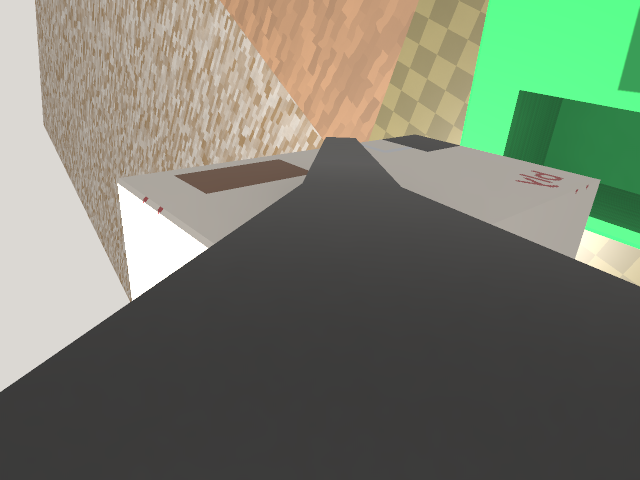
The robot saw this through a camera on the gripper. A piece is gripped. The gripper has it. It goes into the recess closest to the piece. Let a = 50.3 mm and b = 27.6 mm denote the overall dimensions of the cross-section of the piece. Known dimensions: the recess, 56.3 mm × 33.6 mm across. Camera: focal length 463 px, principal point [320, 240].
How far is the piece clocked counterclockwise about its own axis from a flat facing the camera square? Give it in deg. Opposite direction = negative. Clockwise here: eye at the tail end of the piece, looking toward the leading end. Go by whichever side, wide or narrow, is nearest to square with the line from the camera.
-35
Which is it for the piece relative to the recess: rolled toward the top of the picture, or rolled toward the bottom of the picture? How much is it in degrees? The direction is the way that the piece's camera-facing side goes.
2 deg up
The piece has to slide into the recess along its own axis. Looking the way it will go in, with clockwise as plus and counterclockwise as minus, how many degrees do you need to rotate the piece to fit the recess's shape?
+2°
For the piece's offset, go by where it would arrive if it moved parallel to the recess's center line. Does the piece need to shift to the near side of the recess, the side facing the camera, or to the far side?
near
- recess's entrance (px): [590, 161]
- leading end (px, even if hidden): [484, 204]
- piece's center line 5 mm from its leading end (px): [474, 208]
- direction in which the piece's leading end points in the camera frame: [0.75, -0.23, 0.62]
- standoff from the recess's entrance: 46.7 mm
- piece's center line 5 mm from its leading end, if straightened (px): [474, 209]
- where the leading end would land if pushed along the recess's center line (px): [561, 172]
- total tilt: 2 deg
